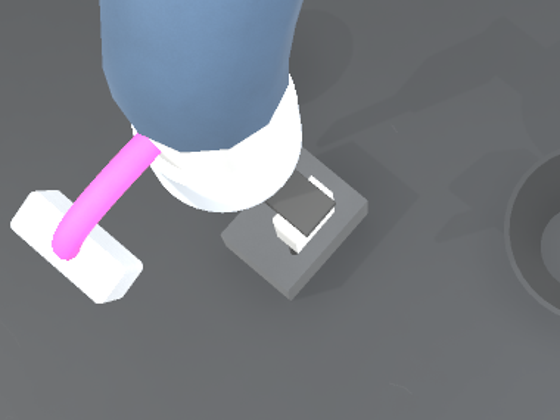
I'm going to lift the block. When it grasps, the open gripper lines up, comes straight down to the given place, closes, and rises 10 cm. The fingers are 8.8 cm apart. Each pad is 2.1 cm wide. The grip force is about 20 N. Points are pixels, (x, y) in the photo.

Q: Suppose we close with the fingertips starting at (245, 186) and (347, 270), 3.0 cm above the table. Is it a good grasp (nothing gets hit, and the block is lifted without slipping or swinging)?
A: Yes
